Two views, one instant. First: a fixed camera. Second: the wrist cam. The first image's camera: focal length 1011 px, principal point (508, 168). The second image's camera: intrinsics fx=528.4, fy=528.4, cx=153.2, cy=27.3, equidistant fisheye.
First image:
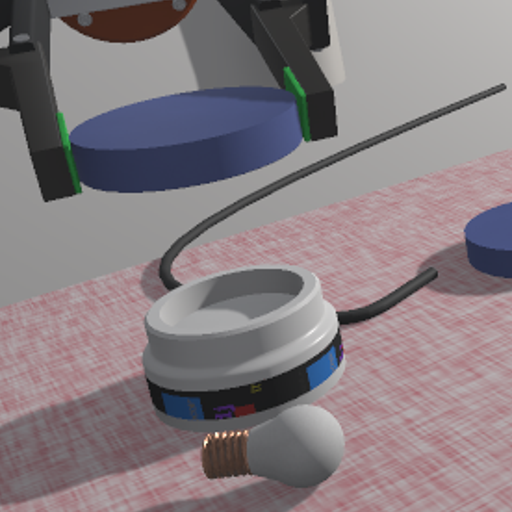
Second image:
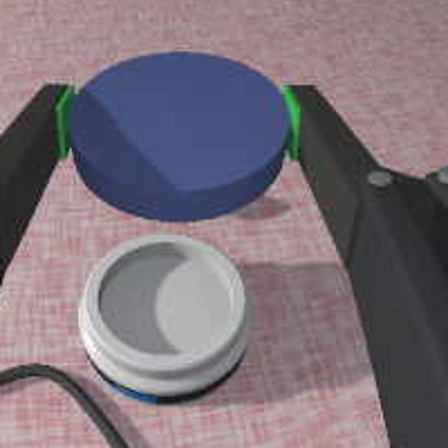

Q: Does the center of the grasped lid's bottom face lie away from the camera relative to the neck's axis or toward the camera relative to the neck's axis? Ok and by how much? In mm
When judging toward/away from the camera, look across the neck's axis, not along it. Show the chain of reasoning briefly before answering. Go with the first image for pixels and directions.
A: The first image: lower end at (193, 154), neck at (232, 296)
The second image: lower end at (178, 141), neck at (165, 295)
Let g be the gap along the axis, d the offset away from the first image's camera, and s the offset to the right in the first image
s ≈ -1.9 mm
In the first image it looks 41.0 mm out along the axis: 0.93 g + 0.35 d = 41.0
In the second image it looks 43.3 mm out along the axis: 0.49 g - 0.86 d + 0.11 s = 43.3
Solving: g = 52.0 mm, d = -21.0 mm
So: toward, 21.0 mm
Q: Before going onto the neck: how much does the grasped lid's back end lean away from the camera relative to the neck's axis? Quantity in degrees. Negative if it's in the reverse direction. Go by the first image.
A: -2
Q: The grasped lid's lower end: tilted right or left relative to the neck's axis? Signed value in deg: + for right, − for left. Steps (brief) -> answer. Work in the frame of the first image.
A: Lower end at (193, 154)
10 mm back along its center line: (186, 120)
If it were straight, that would be at (185, 120)
The difference has a component of 0.5 px right
At about 3.79 px/mm, that's 0.5 / 3.79 = 0.1 mm
Its back end leans asin(0.1 / 10) = 1° that way, so its lower end points left
So: -1
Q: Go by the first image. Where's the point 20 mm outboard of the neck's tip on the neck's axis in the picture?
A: (219, 237)
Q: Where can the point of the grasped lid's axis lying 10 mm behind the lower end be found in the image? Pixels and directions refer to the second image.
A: (178, 114)
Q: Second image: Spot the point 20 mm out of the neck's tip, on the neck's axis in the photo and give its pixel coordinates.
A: (164, 263)
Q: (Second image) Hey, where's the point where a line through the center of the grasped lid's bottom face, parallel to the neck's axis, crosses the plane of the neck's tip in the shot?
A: (177, 245)
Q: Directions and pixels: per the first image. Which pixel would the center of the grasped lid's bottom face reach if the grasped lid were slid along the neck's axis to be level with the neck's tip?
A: (231, 323)
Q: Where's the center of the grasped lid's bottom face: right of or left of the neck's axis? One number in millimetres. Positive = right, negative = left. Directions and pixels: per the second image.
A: 4.1
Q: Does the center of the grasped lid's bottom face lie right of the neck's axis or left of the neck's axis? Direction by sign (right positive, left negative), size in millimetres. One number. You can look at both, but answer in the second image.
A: 4.1
